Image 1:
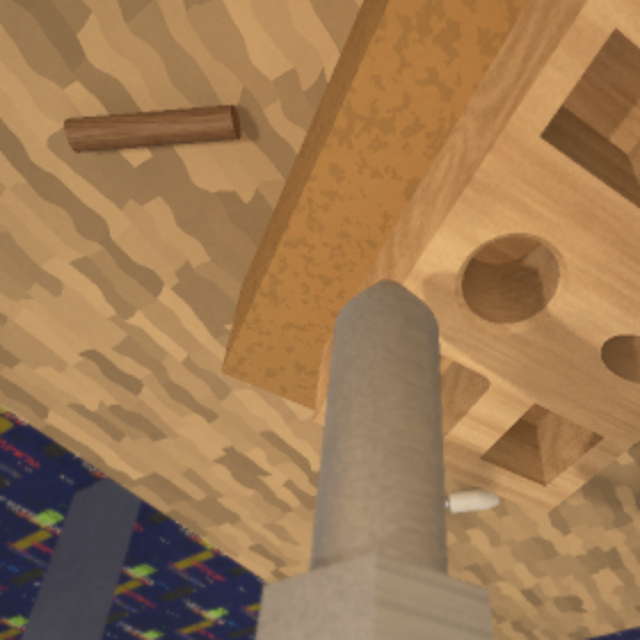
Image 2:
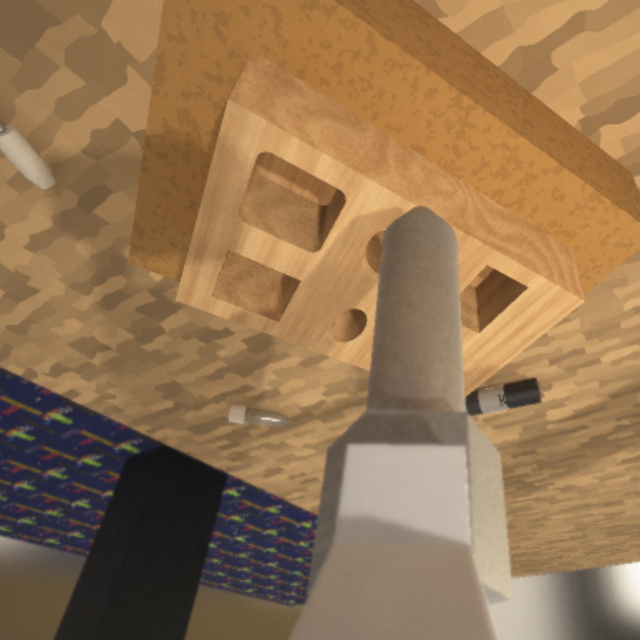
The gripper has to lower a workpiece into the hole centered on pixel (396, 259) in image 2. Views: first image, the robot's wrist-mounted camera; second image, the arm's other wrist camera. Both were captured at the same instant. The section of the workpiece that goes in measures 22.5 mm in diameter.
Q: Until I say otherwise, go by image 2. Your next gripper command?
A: Move the workpiece 8 mm left and 31 mm away from the camera. Then push it straight in.
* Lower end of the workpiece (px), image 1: (388, 296)
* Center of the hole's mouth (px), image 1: (510, 287)
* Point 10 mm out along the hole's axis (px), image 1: (514, 312)
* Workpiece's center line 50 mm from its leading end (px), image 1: (382, 462)
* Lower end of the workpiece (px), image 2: (420, 218)
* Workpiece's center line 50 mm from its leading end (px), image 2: (417, 338)
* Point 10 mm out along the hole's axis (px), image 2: (395, 277)
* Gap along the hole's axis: 17 mm
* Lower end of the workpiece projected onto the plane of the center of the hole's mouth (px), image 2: (421, 186)
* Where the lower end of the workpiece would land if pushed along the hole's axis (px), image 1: (389, 253)
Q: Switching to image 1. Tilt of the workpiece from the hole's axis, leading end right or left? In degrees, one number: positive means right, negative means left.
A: 0.3
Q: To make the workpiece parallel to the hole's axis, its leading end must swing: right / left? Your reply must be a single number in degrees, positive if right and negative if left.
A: -0.3
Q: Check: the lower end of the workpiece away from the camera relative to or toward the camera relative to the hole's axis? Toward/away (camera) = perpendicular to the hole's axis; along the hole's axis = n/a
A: Toward
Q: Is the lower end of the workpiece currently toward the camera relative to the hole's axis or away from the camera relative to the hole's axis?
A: Toward
